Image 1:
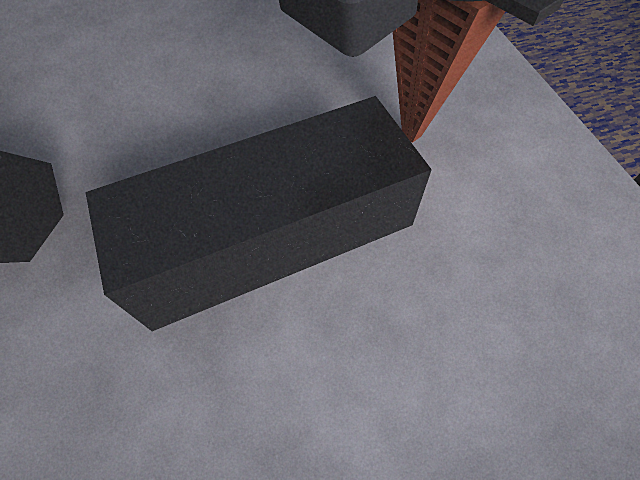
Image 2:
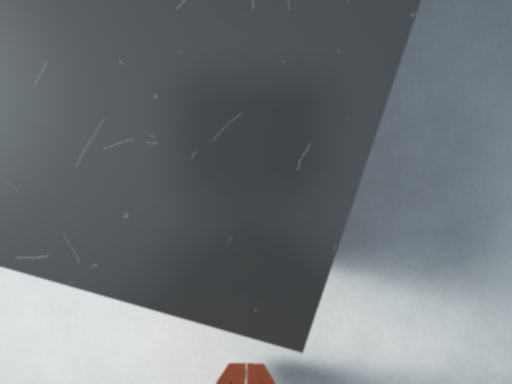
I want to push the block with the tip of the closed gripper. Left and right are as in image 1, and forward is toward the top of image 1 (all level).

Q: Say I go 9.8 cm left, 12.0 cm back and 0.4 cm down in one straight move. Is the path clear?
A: No
